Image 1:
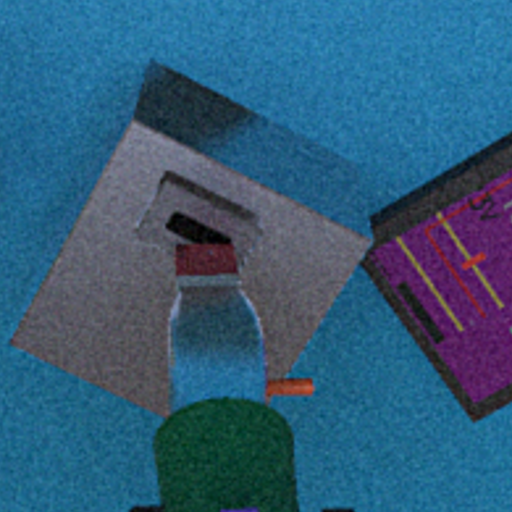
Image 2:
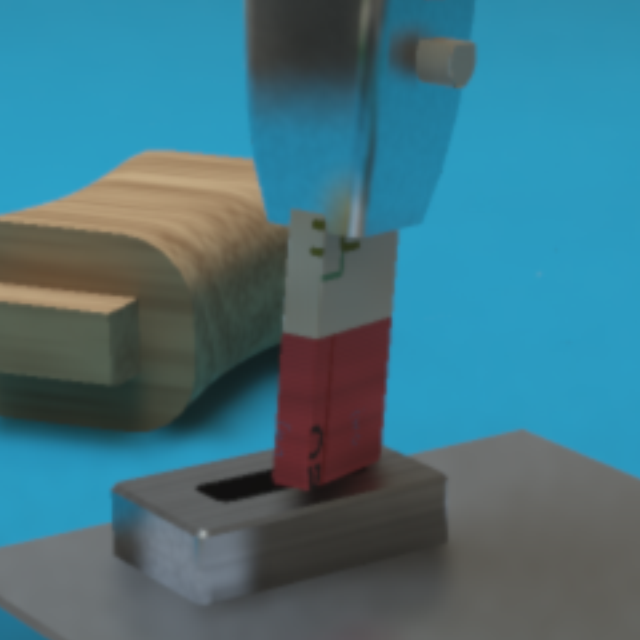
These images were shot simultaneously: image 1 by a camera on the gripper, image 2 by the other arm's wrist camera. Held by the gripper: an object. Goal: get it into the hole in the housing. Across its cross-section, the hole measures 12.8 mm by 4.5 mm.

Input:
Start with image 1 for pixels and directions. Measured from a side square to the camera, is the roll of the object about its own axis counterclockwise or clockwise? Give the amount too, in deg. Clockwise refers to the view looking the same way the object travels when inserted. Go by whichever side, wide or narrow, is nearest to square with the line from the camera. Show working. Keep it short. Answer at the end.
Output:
Across its leading end, its midline runs from (176, 250) to (232, 250)
Square to the camera, that would run from (176, 253) to (232, 247)
So it's rolled about 6° clockwise
Answer: 6° clockwise
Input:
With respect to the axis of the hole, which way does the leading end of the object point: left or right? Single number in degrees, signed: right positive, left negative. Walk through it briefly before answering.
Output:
Leading end at (204, 250)
50 mm back along its center line: (221, 423)
If it were straight, that would be at (190, 412)
The difference has a component of 32.1 px right
At about 6.83 px/mm, that's 32.1 / 6.83 = 4.7 mm
Its tail end leans asin(4.7 / 50) = 5° that way, so its leading end points left
Answer: -5
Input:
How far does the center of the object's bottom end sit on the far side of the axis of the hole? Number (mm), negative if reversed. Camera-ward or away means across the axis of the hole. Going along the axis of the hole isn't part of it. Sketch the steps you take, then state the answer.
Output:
Image 1: leading end at (204, 250), hole at (198, 233)
Image 2: leading end at (327, 471), hole at (282, 478)
Let g be the gap along the axis, d the offset away from image 1's camera, and s the offset to the right in image 1
s ≈ 1.4 mm
In image 1 it looks 3.0 mm out along the axis: 0.45 g + 0.89 d - 0.01 s = 3.0
In image 2 it looks 0.4 mm out along the axis: 0.94 g - 0.19 d + 0.27 s = 0.4
Solving: g = 0.6 mm, d = 3.1 mm
Answer: +3.1
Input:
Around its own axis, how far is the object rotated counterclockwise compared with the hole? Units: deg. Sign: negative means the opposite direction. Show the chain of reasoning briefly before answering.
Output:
Across its leading end, its midline runs from (176, 250) to (232, 250)
Matched to the hole, that would run from (179, 239) to (228, 261)
So it's rolled about 27° counterclockwise
Answer: +27
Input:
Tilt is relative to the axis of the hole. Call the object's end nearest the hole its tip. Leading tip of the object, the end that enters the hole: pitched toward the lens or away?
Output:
Toward the lens
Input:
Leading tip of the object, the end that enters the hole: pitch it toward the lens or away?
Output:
Away
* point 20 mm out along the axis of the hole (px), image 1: (193, 286)
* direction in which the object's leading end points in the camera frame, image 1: [-0.08, -0.31, 0.95]
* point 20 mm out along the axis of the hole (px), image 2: (277, 215)
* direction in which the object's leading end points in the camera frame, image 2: [-0.12, 0.96, 0.23]
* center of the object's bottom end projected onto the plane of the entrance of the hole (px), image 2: (327, 480)
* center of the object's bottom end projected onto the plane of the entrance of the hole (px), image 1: (204, 248)
